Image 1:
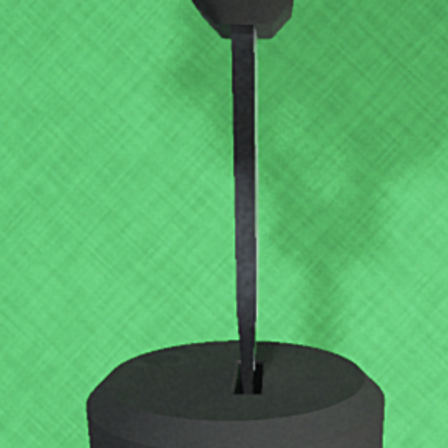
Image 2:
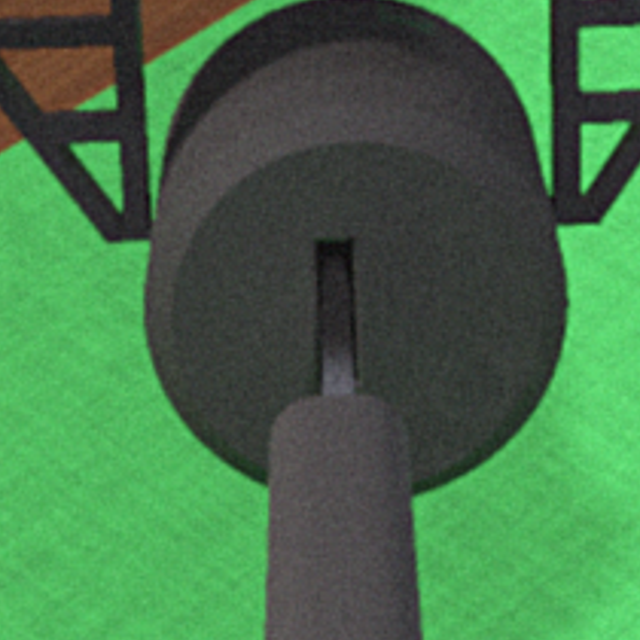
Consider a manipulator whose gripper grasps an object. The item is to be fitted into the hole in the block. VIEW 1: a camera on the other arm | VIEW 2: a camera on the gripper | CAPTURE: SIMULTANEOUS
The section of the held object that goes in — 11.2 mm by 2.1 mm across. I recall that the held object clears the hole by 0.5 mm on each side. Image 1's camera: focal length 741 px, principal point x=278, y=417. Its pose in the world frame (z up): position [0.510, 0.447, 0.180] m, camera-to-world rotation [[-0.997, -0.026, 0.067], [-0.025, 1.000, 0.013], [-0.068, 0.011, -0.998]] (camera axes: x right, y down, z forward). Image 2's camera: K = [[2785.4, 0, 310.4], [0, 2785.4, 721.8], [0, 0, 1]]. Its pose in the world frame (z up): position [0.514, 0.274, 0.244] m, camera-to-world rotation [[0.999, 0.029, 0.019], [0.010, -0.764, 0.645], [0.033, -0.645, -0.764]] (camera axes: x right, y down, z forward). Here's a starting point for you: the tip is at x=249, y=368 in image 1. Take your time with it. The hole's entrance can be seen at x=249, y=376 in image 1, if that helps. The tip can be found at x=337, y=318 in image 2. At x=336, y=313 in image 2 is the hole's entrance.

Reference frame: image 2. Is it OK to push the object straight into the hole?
Yes. It's lined up and straight, so guide it straight in.
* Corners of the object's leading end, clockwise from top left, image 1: x=246, y=355, x=255, y=355, x=252, y=382, x=242, y=382
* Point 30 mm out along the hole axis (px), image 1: x=245, y=94
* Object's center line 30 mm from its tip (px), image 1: x=245, y=84
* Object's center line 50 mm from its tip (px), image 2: x=343, y=597
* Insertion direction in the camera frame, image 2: [0.00, -0.49, 0.87]
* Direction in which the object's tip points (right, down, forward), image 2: [0.00, -0.49, 0.87]
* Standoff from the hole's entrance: 0.9 mm
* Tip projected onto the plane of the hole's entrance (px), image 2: x=337, y=313
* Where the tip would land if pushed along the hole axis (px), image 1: x=249, y=376
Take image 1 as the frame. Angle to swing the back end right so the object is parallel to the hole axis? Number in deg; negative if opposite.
-0.1
